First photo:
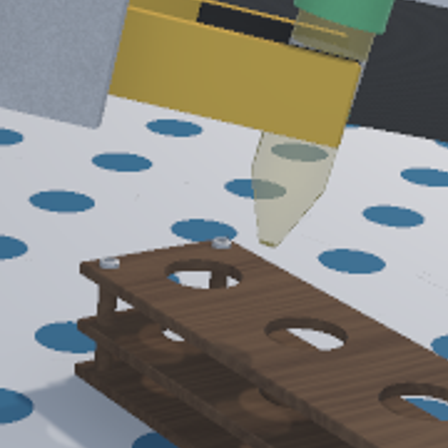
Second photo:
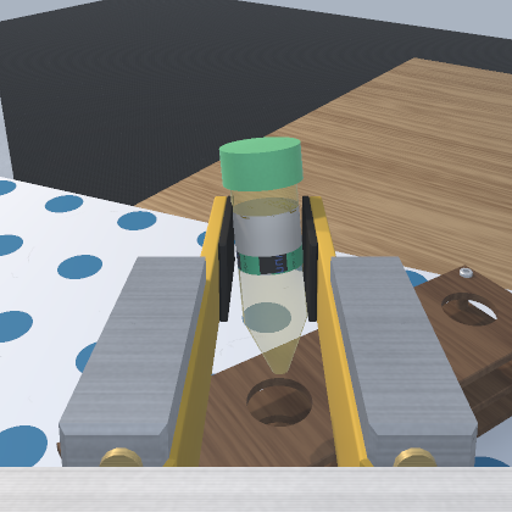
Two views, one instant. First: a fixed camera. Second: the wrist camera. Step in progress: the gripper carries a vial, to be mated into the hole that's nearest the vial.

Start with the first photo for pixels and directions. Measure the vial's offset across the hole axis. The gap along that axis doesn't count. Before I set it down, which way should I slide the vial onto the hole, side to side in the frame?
Right
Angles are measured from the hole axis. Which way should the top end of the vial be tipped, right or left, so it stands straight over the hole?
It should be tipped left.
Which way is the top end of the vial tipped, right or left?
It's tipped right.
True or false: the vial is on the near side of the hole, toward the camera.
True
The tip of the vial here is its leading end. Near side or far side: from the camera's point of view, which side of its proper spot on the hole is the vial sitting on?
Near side
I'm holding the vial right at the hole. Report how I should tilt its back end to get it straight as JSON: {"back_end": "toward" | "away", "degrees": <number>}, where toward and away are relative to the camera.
{"back_end": "toward", "degrees": 7}
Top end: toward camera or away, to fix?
toward
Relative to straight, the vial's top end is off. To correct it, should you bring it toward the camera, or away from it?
toward
